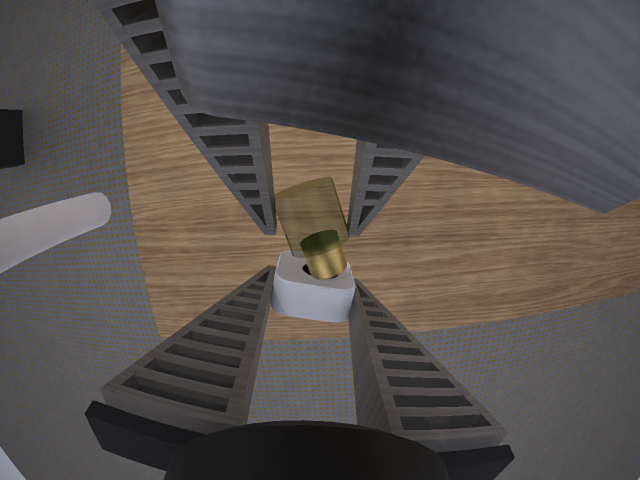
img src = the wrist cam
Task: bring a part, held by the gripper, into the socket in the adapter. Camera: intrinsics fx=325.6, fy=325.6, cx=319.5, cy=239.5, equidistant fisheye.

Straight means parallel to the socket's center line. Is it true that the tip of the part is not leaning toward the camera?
Yes
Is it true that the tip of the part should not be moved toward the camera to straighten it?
No
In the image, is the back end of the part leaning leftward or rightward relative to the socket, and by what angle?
Leftward, 27.4°
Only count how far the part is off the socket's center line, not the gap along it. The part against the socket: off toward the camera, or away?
toward the camera
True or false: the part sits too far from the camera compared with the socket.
False
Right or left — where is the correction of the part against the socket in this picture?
Left
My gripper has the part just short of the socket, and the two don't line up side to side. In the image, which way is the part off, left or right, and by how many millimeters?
Right, 4.1 mm
